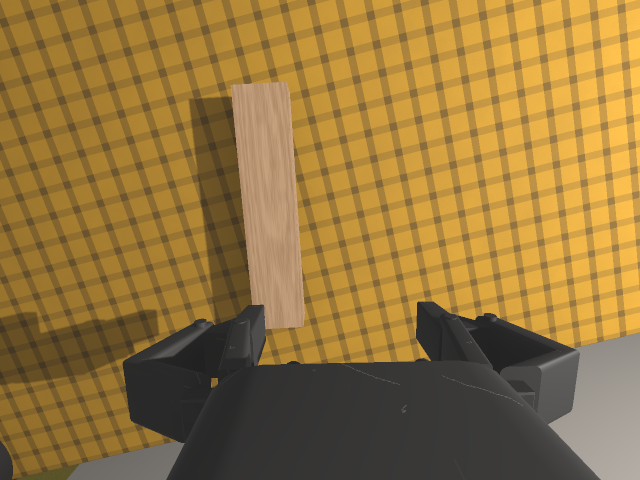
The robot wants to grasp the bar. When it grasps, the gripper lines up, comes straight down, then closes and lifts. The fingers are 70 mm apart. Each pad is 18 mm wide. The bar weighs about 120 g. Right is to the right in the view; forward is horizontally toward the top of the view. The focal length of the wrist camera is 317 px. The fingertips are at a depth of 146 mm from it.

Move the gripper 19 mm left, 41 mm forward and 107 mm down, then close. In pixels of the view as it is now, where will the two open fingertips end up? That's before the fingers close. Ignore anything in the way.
(261, 213) and (352, 212)

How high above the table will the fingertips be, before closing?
19 mm

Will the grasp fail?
Yes.

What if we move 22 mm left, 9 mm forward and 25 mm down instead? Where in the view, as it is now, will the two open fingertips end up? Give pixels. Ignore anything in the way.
(231, 287) and (361, 284)

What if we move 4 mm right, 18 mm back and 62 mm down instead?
(287, 308) and (392, 306)

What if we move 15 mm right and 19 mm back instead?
(298, 360) and (446, 357)

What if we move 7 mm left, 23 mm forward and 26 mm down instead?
(258, 262) and (391, 259)

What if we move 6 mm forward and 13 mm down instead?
(269, 299) and (408, 297)

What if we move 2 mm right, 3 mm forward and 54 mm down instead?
(282, 281) and (393, 279)

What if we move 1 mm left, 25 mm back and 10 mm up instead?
(260, 386) and (417, 383)

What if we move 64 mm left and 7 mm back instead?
(125, 337) and (277, 334)
